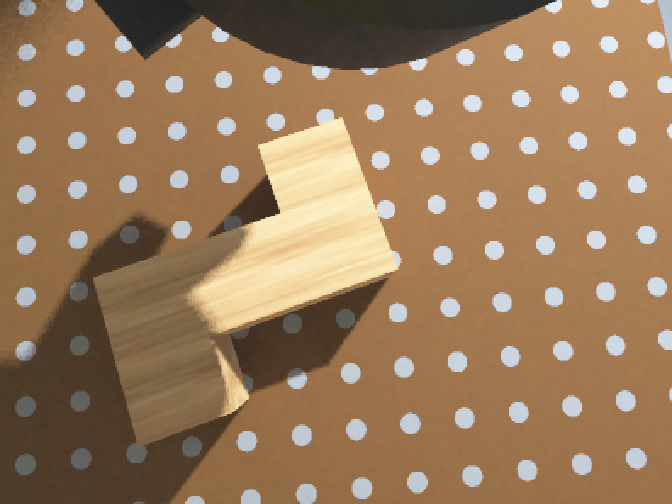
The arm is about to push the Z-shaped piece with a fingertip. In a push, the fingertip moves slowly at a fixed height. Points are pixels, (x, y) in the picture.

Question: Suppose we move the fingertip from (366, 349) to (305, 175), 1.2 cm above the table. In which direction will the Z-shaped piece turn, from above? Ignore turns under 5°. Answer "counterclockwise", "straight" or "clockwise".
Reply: counterclockwise
